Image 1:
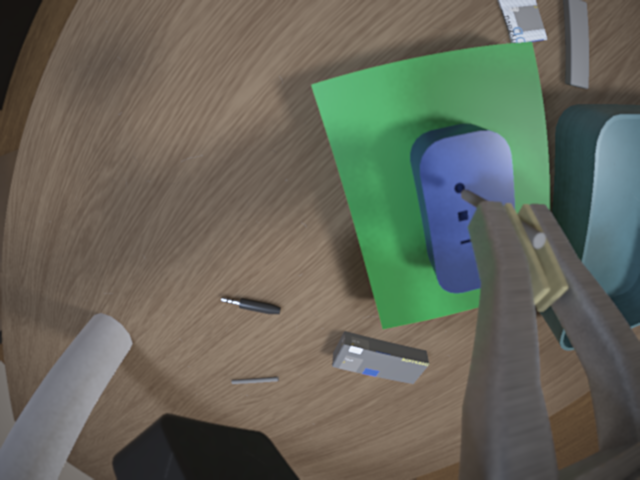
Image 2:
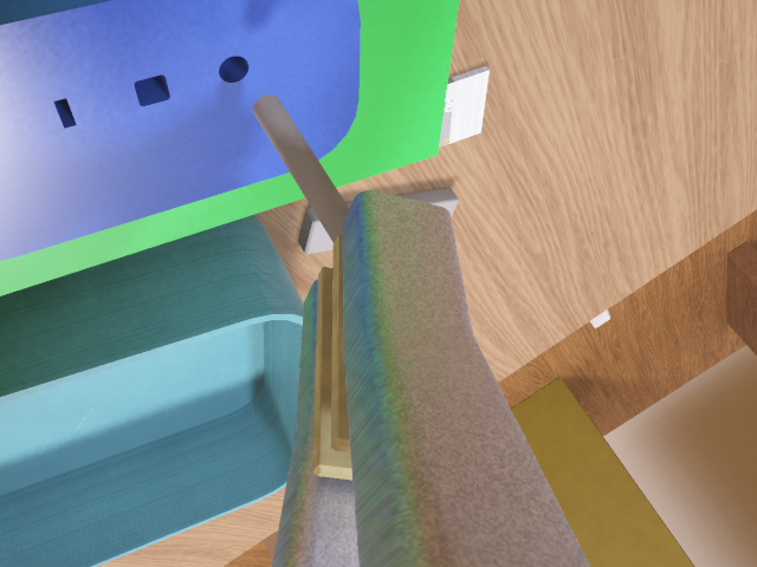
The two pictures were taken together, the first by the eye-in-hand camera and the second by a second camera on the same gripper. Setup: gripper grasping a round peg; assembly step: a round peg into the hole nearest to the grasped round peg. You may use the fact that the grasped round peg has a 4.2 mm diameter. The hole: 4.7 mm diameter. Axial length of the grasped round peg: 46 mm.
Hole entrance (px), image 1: (459, 188)
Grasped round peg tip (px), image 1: (465, 194)
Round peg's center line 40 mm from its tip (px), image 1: (527, 232)
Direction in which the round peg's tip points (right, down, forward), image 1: [0.00, -0.36, 0.93]
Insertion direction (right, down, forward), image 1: [0.10, -0.46, 0.88]
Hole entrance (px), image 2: (234, 69)
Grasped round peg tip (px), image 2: (266, 105)
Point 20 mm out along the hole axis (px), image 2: (282, 154)
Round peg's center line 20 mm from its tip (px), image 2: (330, 208)
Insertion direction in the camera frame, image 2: [-0.44, -0.74, 0.52]
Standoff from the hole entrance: 10.6 mm
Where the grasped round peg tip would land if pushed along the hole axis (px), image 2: (240, 62)
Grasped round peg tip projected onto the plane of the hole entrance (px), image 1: (457, 185)
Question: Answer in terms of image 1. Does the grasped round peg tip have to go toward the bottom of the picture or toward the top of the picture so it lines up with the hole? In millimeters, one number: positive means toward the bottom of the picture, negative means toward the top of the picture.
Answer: +0.9
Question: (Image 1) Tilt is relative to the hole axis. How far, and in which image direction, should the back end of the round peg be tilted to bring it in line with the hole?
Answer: 5.7° to the left
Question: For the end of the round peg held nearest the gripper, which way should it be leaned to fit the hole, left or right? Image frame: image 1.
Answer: left
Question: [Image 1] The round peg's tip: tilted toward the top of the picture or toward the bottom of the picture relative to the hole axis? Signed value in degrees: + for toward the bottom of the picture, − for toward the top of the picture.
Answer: +6.0
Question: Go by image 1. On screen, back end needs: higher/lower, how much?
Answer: Lower, 6.0°
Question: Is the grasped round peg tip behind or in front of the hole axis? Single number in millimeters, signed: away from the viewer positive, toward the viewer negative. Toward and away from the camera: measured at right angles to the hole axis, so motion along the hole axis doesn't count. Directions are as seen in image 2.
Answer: -0.4
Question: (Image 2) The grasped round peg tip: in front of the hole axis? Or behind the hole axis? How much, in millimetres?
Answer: In front, 0.4 mm
